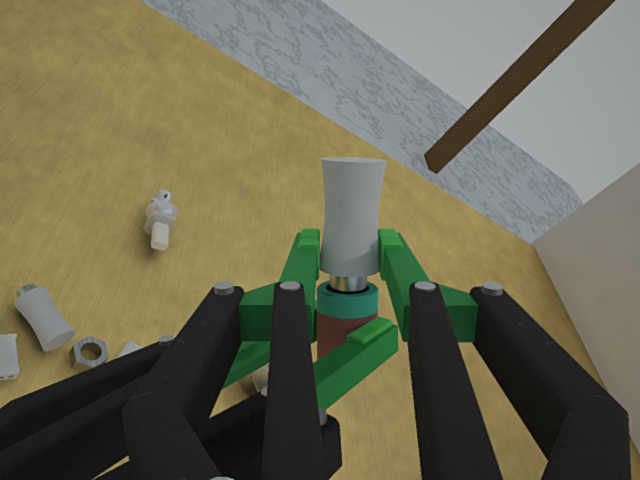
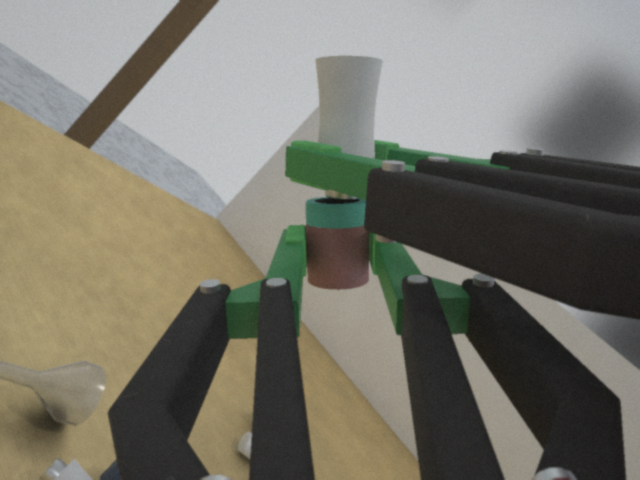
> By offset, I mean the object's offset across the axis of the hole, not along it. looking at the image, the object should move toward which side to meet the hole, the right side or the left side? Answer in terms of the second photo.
the left side
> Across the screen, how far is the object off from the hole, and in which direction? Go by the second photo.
2 mm to the right
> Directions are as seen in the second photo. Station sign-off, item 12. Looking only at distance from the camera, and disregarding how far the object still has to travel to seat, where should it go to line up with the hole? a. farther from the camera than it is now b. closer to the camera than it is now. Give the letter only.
a
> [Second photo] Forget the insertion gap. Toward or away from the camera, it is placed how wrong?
Too much toward the camera
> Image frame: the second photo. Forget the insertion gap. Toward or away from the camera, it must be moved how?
Away from the camera
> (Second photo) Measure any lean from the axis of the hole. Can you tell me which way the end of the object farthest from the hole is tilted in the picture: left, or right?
Right
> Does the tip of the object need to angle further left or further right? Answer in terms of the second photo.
Further right
